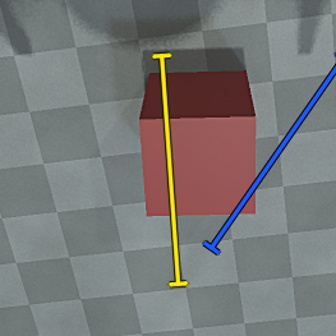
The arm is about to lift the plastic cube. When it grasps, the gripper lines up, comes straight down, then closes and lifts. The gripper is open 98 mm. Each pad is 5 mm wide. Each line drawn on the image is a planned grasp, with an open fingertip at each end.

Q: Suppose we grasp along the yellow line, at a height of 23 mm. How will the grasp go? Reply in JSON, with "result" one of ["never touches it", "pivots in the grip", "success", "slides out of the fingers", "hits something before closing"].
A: {"result": "success"}
